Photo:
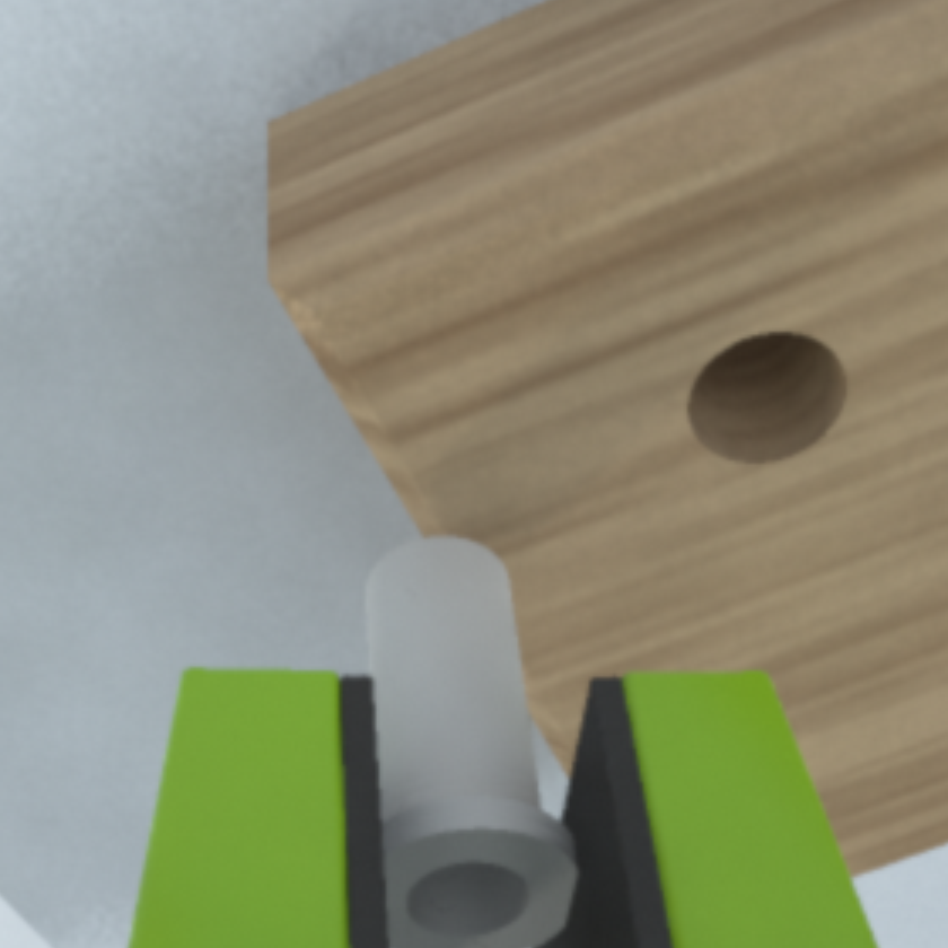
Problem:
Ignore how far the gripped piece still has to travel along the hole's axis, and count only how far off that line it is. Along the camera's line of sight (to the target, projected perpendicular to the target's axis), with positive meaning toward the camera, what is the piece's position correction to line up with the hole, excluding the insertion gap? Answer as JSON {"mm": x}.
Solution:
{"mm": 5.8}
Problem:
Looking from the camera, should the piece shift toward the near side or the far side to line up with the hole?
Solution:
Near side
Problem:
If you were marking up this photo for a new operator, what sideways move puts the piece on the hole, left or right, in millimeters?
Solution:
Right, 20.6 mm
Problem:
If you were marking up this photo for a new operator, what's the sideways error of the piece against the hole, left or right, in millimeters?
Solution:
Left, 20.6 mm
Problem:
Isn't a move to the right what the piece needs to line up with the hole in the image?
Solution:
Yes
